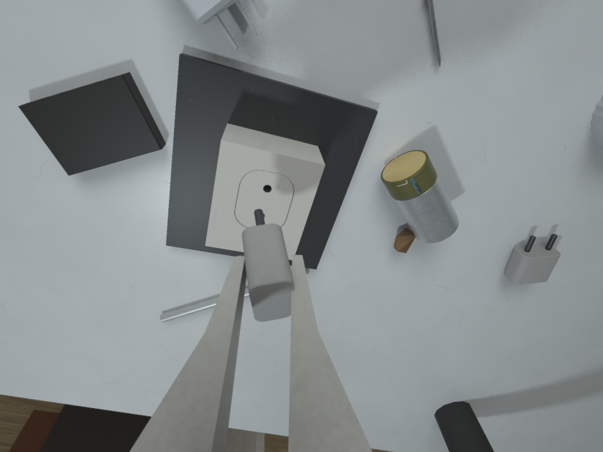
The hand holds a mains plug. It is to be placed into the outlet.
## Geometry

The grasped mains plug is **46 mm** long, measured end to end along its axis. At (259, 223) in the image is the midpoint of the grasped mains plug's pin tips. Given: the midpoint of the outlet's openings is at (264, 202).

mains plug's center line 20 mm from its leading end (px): (265, 254)
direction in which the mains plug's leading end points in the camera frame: [-0.21, -0.75, 0.62]
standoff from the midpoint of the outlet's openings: 30.1 mm
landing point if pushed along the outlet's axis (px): (260, 196)
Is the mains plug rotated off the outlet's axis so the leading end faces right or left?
left
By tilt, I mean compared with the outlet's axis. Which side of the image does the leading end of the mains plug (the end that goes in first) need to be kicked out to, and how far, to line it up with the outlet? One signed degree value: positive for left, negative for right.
-8°
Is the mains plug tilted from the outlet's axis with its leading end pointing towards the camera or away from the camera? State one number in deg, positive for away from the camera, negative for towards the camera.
-16
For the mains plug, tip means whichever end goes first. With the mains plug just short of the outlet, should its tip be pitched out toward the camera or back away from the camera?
Back away from the camera
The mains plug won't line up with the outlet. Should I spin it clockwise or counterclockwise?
Spin it 17° clockwise.
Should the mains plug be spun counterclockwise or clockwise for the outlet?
Clockwise
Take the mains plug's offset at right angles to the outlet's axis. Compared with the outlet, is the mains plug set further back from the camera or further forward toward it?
Further forward
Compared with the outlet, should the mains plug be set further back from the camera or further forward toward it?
Further back
